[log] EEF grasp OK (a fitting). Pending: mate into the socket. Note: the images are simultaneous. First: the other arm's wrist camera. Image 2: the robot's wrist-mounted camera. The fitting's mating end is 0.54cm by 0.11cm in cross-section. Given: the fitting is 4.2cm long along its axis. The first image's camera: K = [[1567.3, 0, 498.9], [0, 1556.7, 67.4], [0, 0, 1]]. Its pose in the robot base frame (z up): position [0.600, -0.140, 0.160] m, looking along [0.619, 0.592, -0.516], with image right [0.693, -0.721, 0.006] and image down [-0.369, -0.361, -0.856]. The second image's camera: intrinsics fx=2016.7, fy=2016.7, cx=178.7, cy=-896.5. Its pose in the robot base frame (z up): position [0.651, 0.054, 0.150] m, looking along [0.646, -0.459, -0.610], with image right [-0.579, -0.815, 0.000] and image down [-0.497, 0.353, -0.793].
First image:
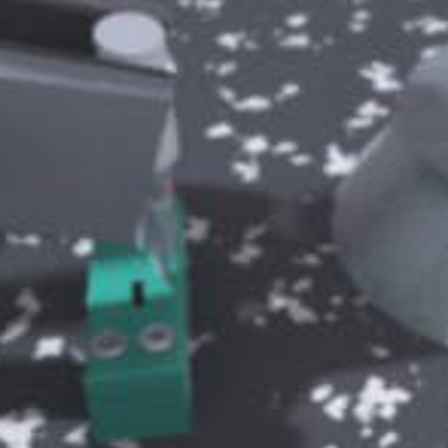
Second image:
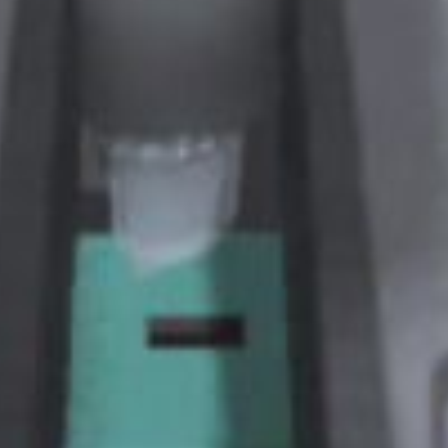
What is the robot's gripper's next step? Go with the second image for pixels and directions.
Turn the fitting 20° clockwise, as seen from its rear end. Move the fitting 1.4 mm right and 3.6 mm toward the camera. Then slide it straight in.
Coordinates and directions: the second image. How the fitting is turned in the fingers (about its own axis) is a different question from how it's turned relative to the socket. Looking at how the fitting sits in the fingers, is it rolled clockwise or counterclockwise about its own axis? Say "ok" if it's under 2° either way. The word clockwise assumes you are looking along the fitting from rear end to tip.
Counterclockwise
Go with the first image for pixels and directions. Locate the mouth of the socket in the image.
(138, 293)
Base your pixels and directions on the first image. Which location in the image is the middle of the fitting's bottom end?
(161, 274)
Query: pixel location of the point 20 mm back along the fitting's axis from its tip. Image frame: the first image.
(146, 164)
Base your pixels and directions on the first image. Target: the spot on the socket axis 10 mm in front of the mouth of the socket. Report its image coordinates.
(130, 239)
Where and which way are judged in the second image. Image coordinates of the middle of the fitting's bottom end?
(173, 255)
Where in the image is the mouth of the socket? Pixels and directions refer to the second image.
(195, 331)
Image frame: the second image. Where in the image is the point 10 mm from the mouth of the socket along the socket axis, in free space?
(196, 260)
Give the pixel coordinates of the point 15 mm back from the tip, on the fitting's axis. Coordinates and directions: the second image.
(176, 142)
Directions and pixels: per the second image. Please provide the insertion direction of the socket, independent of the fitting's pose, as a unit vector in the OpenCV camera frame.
[0.00, 0.79, 0.61]
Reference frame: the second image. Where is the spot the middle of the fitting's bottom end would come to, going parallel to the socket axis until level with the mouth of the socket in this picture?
(173, 269)
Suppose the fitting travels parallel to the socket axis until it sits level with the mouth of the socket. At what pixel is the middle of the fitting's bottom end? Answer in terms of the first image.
(163, 284)
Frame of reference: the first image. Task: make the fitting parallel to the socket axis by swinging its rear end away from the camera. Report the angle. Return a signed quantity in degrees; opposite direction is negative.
1
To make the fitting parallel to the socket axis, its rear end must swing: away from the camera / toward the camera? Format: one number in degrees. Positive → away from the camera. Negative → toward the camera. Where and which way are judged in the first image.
1
